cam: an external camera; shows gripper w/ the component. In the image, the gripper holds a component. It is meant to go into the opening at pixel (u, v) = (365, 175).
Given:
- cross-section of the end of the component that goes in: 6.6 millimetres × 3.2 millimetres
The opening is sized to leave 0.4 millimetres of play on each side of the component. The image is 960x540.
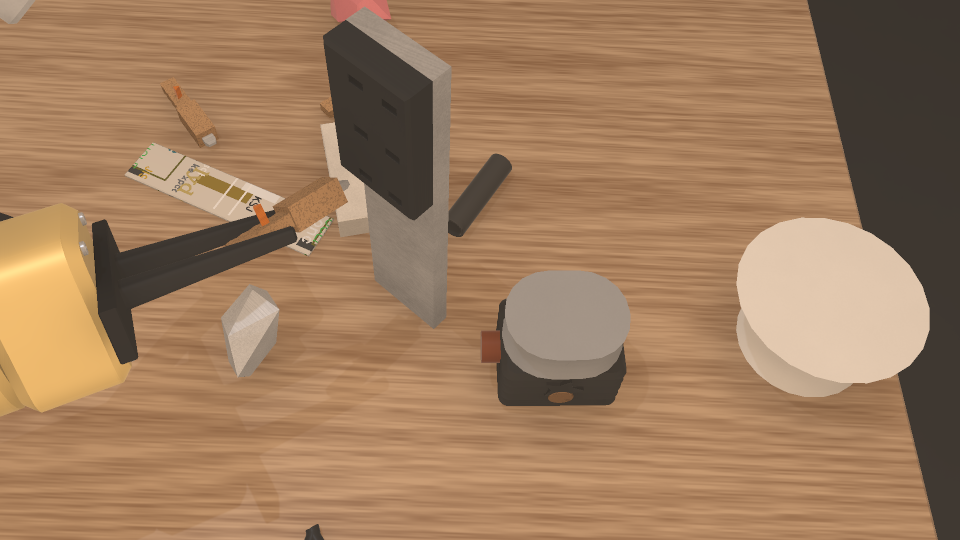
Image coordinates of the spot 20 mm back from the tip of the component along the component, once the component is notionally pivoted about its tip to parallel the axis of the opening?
(309, 211)
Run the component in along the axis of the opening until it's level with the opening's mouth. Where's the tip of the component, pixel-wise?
(357, 173)
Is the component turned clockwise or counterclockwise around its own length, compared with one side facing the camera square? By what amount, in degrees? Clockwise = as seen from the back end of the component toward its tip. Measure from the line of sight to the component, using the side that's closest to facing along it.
Unclear from this view: probably between 41 degrees clockwise and 11 degrees clockwise. A closer look or another angle would help.
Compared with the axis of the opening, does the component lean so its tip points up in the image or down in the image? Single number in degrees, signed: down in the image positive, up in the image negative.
6
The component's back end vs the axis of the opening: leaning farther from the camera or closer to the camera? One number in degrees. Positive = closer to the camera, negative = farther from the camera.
7
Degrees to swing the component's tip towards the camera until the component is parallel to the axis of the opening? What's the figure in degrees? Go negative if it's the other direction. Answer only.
7
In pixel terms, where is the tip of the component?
(346, 182)
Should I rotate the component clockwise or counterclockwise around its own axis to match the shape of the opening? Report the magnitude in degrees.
Unclear from this view: somewhere between 46 degrees clockwise and 17 degrees clockwise. I'd look again from closer, or from another side.
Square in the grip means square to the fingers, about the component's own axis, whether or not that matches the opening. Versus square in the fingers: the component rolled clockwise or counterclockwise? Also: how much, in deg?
Can't tell exactly from this view: somewhere between 16 degrees clockwise and 14 degrees counterclockwise. A closer look or another angle would help.
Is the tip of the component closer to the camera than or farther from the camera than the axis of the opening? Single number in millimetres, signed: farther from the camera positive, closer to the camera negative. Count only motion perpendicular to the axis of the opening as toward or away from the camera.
6
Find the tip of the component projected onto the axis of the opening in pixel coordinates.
(354, 184)
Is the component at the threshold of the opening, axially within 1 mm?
no
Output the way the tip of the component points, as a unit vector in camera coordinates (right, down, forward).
[0.67, -0.52, 0.54]
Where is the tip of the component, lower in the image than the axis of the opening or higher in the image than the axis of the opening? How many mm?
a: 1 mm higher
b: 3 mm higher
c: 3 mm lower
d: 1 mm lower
b
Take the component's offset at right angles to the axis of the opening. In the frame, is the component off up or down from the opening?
up
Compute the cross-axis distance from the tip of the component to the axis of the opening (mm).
6
